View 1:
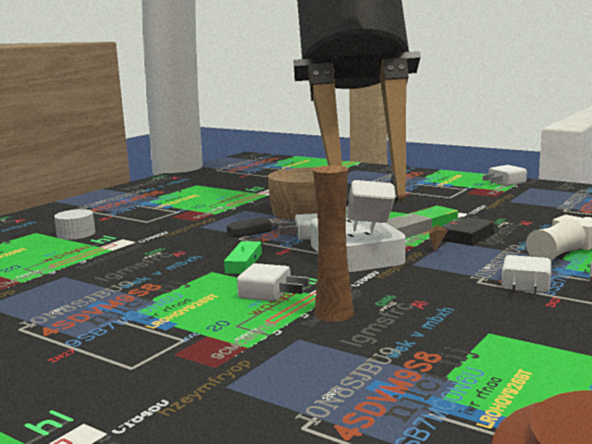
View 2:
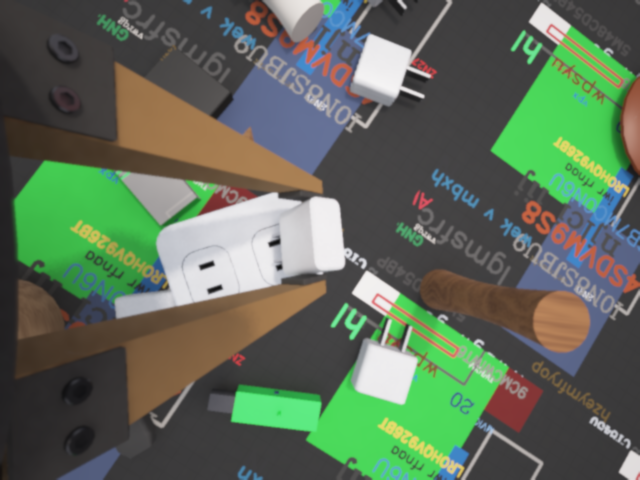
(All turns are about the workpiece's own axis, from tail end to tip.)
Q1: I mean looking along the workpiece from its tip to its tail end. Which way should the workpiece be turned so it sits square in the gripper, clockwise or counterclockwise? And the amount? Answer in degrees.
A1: 3° clockwise
